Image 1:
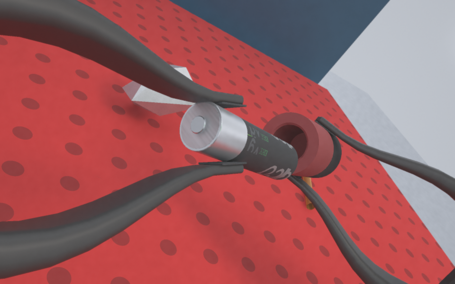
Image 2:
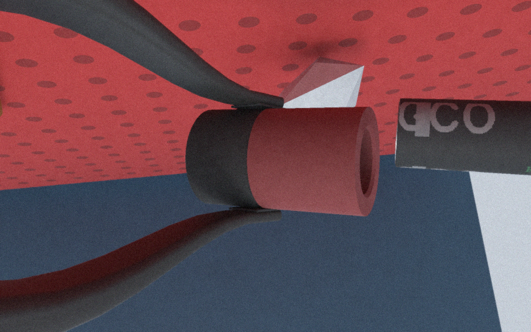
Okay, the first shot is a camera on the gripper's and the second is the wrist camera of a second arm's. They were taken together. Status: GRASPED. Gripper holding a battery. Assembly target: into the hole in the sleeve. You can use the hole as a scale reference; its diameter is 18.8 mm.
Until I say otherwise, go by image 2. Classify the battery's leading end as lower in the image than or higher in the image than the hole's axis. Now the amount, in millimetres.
Higher, 8.1 mm
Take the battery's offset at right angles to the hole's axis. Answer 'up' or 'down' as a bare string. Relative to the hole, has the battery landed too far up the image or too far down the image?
up
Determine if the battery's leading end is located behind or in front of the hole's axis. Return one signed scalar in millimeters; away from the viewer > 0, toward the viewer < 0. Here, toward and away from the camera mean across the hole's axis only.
-5.3
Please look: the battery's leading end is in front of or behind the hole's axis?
In front
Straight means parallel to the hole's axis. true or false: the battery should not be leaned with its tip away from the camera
false
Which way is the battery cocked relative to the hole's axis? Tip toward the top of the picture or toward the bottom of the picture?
Up
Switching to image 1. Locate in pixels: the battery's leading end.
(280, 161)
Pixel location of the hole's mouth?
(287, 143)
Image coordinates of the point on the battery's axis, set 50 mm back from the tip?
(223, 135)
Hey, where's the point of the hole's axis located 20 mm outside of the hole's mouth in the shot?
(273, 138)
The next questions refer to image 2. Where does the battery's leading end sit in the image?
(397, 132)
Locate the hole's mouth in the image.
(368, 161)
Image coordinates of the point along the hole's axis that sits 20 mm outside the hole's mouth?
(443, 163)
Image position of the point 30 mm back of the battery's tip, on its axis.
(522, 138)
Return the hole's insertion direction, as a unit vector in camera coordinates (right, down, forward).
[-0.91, -0.03, 0.42]
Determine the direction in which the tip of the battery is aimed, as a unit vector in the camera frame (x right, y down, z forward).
[-0.96, -0.06, 0.28]
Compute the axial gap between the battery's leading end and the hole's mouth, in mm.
8.6 mm
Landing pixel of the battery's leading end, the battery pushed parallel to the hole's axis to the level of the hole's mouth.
(364, 132)
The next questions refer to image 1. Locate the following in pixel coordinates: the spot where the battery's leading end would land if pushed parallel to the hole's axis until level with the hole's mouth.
(286, 162)
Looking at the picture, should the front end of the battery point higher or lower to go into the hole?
higher
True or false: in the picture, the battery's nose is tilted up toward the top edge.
False
